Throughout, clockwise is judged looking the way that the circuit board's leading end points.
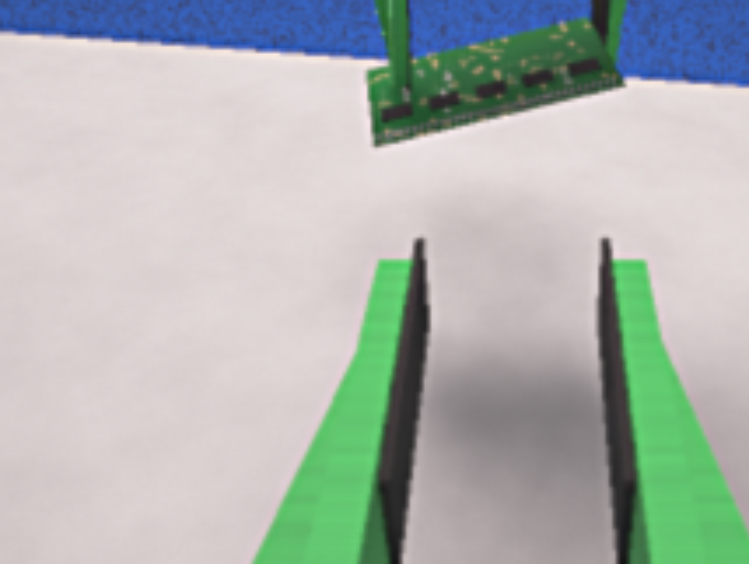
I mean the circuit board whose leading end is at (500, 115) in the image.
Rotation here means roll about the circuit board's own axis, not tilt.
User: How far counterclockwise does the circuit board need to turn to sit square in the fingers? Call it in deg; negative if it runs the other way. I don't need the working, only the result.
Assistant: +13

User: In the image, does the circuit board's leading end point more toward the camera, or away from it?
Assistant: Toward
